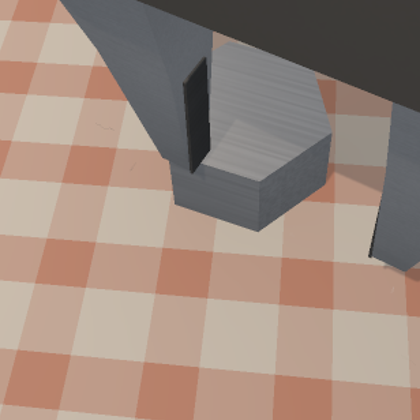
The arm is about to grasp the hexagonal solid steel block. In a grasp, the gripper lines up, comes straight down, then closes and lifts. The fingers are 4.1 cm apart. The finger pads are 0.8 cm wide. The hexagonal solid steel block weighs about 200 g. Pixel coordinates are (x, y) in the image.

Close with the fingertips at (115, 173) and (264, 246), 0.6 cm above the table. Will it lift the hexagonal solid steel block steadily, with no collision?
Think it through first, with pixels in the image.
Way in: clear.
The fingers overlap it by 1.5 cm from their tips.
They meet a corner or a slope.
That's too steep for friction to hold.
Answer: No.
